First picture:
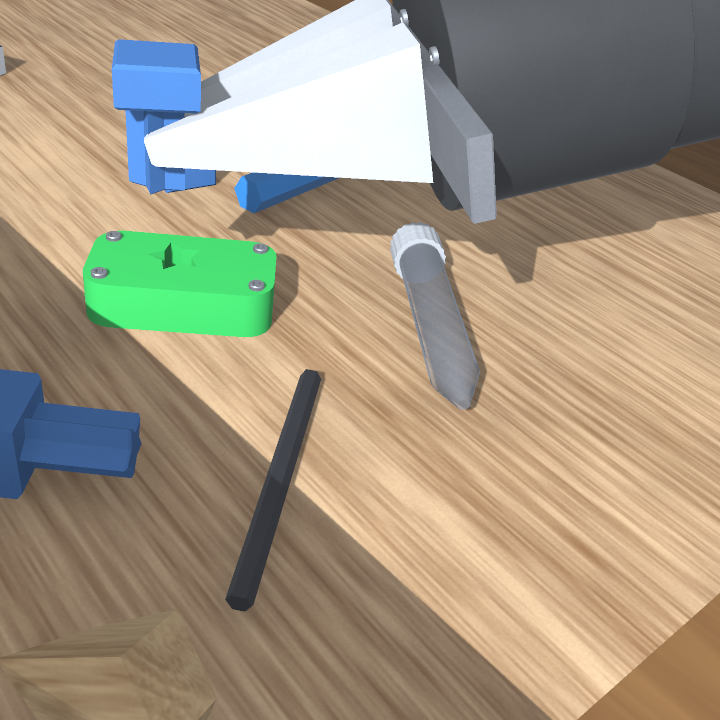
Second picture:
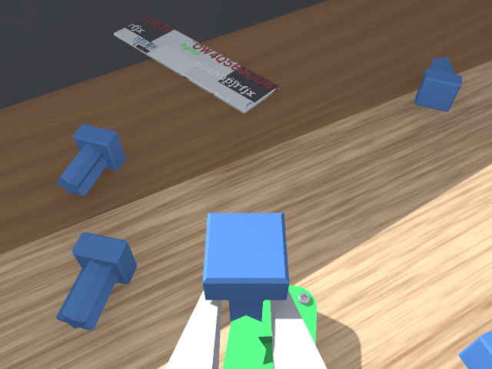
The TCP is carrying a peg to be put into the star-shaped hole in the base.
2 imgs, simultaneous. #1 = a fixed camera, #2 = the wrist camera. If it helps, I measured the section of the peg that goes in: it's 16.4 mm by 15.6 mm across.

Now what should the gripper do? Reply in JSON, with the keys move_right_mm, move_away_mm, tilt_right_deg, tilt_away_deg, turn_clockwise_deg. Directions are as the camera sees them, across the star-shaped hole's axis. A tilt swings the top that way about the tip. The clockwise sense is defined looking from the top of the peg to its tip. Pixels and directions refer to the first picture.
{"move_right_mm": 4.3, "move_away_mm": 12.8, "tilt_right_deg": 0, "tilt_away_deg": 0, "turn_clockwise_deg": 9}
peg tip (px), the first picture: [159, 183]
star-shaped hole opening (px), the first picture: [175, 256]
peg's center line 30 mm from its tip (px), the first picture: [157, 80]
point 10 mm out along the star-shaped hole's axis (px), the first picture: [175, 229]
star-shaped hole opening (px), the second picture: [278, 347]
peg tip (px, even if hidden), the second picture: [245, 302]
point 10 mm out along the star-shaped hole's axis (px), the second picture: [280, 338]
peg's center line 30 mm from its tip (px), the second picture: [245, 257]
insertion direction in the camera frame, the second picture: [0.00, 0.64, 0.77]
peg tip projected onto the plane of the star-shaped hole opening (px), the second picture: [245, 336]
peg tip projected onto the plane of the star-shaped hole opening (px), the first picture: [162, 277]

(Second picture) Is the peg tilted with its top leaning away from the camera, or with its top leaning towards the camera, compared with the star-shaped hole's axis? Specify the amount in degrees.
0.0 deg
